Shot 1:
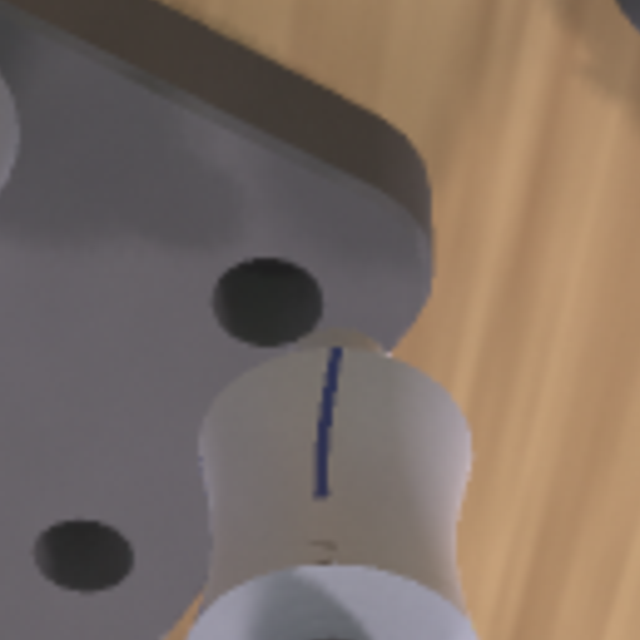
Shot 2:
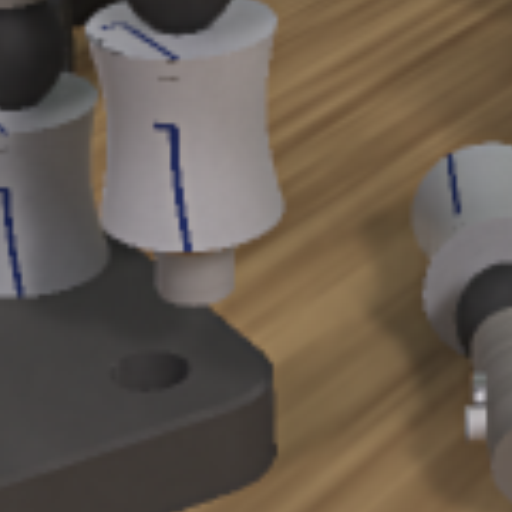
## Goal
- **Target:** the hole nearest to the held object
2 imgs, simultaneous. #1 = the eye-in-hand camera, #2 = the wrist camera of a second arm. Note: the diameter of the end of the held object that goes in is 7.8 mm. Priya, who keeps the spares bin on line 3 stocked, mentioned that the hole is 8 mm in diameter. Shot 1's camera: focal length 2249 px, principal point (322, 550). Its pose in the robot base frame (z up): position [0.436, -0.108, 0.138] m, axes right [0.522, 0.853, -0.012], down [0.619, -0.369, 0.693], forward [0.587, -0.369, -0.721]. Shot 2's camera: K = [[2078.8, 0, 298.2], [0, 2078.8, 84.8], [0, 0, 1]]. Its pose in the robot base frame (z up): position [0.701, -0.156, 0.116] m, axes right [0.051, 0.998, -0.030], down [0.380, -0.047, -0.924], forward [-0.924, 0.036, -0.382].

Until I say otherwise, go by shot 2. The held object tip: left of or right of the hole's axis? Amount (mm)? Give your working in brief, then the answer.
Tip at (196, 287), hole at (149, 370)
Gap along the axis ≈ 9.7 mm
Pushed straight in, it lands at (201, 373)
Its miss has a component of 51.1 px right
Scale that way ≈ 9.97 px/mm
Offset = 51.1 / 9.97 = 5.1 mm
So: Right, 5.1 mm

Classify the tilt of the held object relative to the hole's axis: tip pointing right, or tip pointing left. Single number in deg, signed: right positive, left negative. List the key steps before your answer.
Tip at (196, 287)
20 mm back along its center line: (185, 101)
If it were straight, that would be at (186, 101)
The difference has a component of 0.5 px left
At about 10.56 px/mm, that's 0.5 / 10.56 = 0.0 mm
Its tail end leans asin(0.0 / 20) = 0° that way
So: 0

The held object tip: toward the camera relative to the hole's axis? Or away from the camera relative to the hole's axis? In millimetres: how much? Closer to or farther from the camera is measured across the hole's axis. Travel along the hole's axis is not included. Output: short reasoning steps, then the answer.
Shot 2: tip at (196, 287), hole at (149, 370)
Shot 1: tip at (336, 370), hole at (267, 303)
Let g be the gap along the axis, d the offset away from shot 2's camera, and s the offset to the right in shot 2
s ≈ 5.1 mm
In shot 2 it looks 7.7 mm out along the axis: 0.87 g + 0.5 d - 0.01 s = 7.7
In shot 1 it looks 4.3 mm out along the axis: 0.61 g - 0.64 d - 0.47 s = 4.3
Solving: g = 9.6 mm, d = -1.3 mm
So: Toward, 1.3 mm
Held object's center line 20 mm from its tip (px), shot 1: (333, 578)
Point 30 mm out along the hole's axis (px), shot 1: (253, 600)
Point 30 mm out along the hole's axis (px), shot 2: (131, 96)
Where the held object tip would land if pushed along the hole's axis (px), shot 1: (337, 284)

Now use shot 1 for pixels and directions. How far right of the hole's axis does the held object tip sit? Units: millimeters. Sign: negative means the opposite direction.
4.9

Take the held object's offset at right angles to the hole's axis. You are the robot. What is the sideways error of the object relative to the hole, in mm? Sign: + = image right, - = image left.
+4.9 mm
